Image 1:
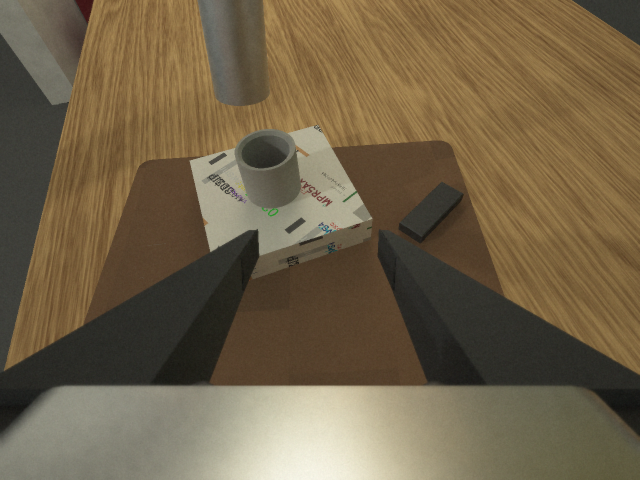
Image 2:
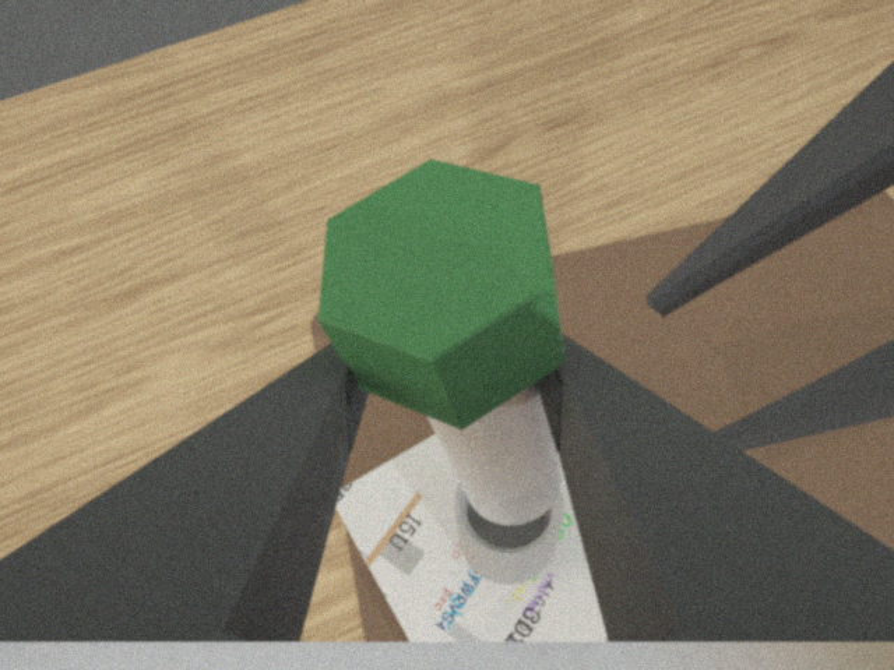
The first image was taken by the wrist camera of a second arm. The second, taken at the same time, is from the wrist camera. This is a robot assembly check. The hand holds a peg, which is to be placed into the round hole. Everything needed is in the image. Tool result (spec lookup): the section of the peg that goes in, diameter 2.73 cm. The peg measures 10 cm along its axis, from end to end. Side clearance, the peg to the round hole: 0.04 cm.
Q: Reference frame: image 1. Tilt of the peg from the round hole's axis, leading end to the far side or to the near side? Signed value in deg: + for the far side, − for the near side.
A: -7
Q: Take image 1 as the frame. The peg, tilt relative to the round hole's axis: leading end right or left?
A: Left
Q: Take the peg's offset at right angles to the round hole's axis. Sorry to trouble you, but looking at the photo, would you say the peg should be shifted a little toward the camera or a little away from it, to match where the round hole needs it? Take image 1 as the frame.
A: toward
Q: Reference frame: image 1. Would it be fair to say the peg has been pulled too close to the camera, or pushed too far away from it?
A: pushed
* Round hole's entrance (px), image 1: (265, 148)
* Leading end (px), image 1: (242, 92)
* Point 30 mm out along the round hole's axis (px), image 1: (254, 103)
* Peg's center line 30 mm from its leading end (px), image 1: (234, 28)
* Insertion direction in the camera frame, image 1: [0.06, 0.59, 0.80]
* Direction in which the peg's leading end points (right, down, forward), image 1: [-0.01, 0.71, 0.71]
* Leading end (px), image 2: (512, 477)
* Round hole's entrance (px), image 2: (508, 503)
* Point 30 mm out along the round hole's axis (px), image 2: (510, 468)
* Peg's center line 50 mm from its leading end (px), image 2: (481, 389)
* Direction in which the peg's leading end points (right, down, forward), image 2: [0.20, 0.55, 0.81]
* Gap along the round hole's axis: 36.1 mm
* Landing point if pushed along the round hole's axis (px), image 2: (510, 519)
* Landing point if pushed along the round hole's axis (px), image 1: (256, 148)
